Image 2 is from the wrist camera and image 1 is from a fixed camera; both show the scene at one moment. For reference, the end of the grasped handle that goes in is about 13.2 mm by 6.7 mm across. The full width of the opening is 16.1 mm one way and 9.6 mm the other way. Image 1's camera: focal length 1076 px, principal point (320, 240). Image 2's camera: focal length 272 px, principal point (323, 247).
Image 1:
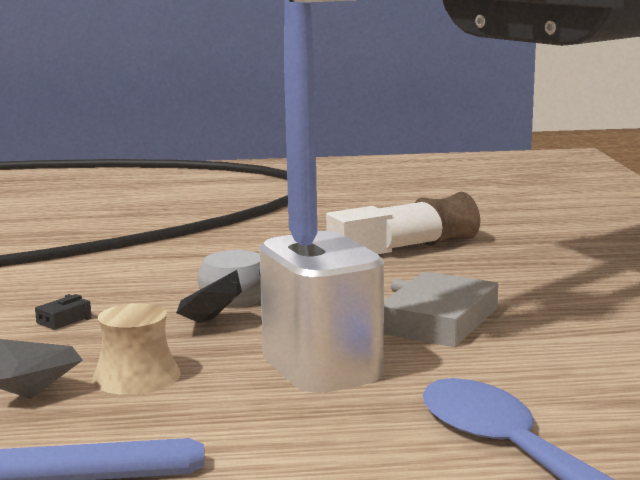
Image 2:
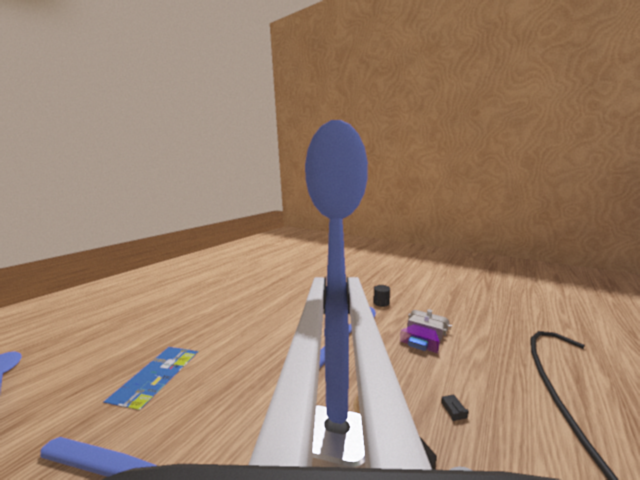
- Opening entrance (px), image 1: (306, 249)
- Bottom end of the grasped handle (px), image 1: (303, 242)
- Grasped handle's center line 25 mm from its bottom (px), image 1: (301, 167)
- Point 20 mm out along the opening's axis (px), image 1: (305, 190)
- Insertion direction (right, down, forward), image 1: [0.01, 0.96, 0.29]
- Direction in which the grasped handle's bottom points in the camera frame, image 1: [0.02, 0.96, 0.28]
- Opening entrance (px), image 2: (337, 425)
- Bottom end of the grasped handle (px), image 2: (337, 420)
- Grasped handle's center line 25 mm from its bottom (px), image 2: (337, 385)
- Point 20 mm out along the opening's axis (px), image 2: (336, 398)
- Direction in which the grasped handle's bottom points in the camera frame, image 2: [0.02, 0.96, 0.29]
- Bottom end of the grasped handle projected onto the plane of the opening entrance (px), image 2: (337, 423)
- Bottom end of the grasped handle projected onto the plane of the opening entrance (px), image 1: (303, 249)
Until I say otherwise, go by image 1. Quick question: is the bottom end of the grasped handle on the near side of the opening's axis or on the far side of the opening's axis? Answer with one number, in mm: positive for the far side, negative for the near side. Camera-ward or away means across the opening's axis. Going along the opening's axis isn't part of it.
-0.6
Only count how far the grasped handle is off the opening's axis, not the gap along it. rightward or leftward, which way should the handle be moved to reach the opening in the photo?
rightward
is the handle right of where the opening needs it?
no
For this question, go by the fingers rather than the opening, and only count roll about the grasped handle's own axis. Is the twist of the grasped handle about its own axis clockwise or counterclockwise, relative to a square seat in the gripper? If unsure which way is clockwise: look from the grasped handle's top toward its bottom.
Clockwise
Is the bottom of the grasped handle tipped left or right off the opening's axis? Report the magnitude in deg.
0°
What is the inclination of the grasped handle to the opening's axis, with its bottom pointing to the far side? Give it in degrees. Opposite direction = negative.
0
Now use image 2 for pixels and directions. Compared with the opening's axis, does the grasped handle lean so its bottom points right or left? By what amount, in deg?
0°
